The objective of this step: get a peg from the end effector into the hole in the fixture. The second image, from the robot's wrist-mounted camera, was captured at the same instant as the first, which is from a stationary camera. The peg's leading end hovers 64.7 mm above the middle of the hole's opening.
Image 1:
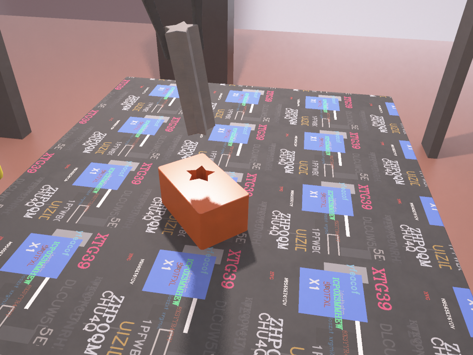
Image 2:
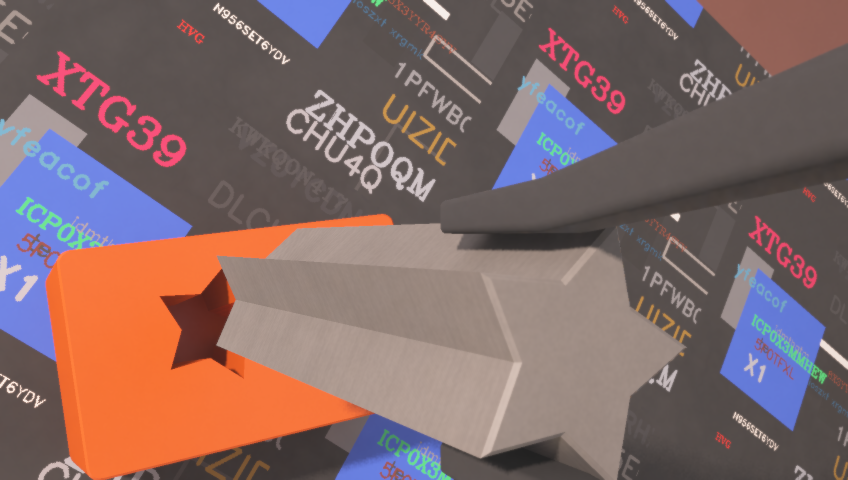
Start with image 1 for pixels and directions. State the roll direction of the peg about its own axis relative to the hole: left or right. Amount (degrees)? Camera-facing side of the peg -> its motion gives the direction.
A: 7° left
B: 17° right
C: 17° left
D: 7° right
A

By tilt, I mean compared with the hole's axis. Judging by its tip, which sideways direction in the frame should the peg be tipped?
Left

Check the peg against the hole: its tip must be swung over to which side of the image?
Left

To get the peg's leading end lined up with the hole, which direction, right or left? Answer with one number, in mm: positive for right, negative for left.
-2.2

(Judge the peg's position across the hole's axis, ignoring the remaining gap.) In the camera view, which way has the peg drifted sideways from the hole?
To the right

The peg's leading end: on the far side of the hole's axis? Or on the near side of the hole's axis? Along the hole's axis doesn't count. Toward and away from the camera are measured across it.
far side

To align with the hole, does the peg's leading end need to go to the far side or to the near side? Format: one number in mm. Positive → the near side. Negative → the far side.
1.2

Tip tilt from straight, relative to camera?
4° away from the camera.

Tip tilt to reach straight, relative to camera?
4° toward the camera.
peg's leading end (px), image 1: (200, 128)
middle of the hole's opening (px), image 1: (200, 173)
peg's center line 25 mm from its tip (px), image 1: (196, 110)
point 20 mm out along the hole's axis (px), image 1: (199, 160)
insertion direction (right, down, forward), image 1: [-0.02, 0.82, 0.57]
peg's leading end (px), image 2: (274, 298)
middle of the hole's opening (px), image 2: (215, 324)
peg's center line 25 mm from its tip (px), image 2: (309, 304)
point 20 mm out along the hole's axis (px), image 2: (231, 319)
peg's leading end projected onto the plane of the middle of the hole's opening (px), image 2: (214, 316)
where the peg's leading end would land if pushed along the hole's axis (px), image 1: (201, 173)
